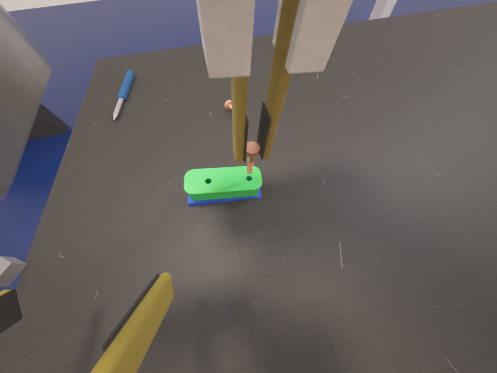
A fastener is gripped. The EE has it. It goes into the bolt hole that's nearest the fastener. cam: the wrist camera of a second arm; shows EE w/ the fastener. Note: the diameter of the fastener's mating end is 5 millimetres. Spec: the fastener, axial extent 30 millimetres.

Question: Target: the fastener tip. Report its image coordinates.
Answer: (249, 172)

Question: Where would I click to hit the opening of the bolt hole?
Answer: (249, 177)

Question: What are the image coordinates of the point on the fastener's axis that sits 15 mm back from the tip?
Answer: (250, 160)

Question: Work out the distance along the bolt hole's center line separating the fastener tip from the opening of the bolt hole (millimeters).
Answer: 11.7

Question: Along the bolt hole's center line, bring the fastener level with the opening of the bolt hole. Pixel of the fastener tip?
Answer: (248, 179)

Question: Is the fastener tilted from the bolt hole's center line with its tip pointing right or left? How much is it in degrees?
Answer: 0.9 degrees right

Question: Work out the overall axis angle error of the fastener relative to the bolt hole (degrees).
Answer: 3.3
